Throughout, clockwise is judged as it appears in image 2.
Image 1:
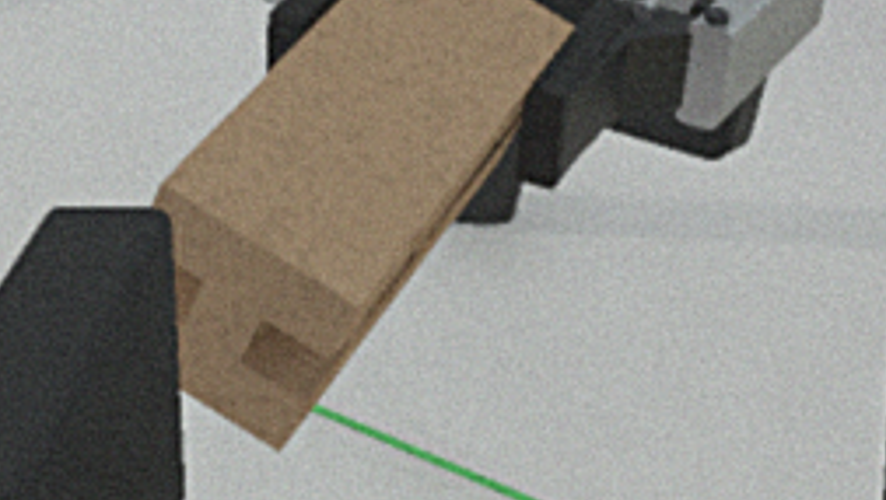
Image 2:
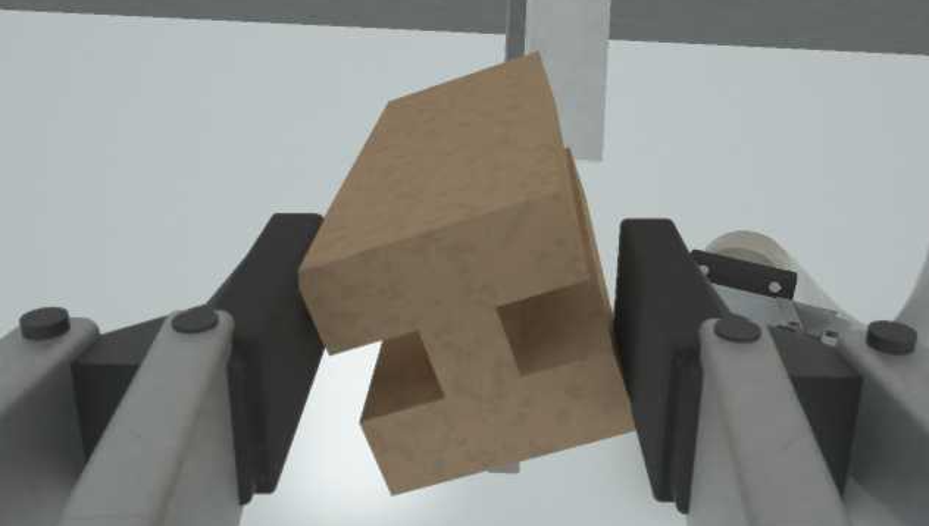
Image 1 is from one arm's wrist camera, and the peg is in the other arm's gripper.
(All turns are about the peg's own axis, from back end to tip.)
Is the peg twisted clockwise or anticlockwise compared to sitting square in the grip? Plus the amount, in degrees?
anticlockwise, 19.7°
